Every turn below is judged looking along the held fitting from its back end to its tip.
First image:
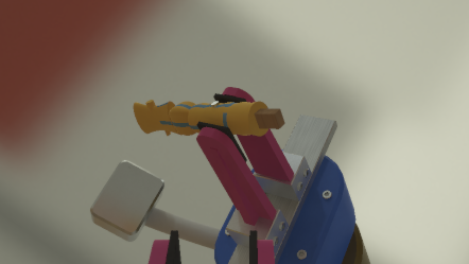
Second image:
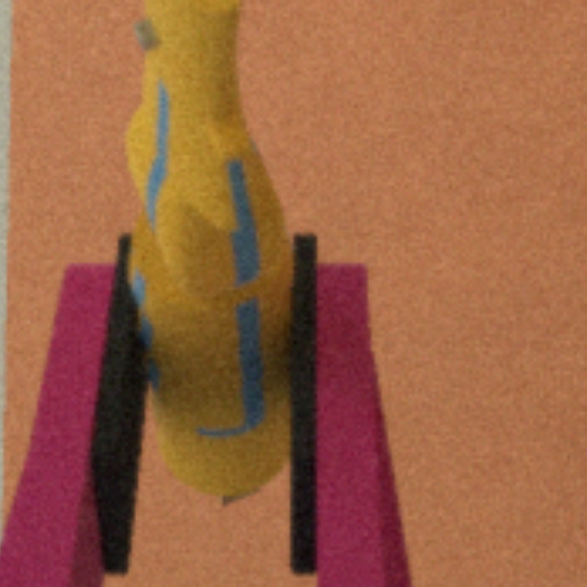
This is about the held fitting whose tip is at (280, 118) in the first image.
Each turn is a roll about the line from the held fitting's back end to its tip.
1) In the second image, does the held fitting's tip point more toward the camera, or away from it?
Away
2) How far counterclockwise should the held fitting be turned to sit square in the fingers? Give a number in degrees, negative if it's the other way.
-22
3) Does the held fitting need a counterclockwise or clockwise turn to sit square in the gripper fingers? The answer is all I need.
Clockwise
